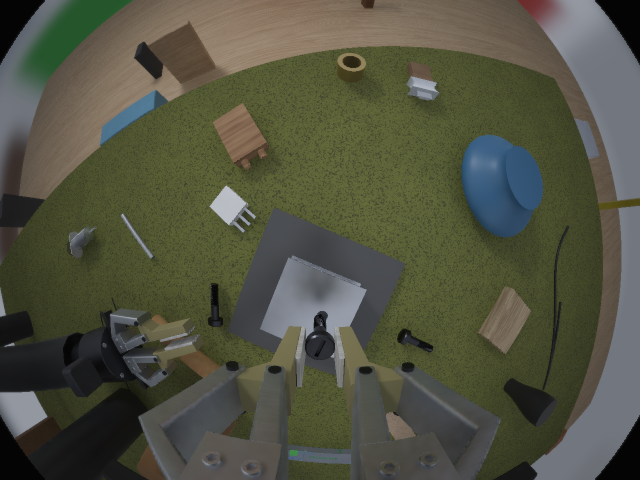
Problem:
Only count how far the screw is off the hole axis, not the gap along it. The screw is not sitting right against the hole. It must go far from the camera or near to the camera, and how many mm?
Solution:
Far from the camera, by 6 mm.
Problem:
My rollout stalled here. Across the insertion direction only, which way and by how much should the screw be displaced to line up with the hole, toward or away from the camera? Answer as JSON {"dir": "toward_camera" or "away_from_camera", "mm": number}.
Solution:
{"dir": "away_from_camera", "mm": 6}
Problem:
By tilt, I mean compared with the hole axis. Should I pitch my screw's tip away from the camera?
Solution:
Yes.
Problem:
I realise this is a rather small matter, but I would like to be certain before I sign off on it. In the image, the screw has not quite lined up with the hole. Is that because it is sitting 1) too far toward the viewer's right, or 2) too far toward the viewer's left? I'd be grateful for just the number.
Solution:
2
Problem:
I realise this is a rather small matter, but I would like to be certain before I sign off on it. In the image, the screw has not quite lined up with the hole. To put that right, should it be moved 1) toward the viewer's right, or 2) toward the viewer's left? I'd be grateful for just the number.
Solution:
1
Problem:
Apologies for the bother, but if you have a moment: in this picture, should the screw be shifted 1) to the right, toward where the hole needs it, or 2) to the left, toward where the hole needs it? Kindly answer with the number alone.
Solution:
1
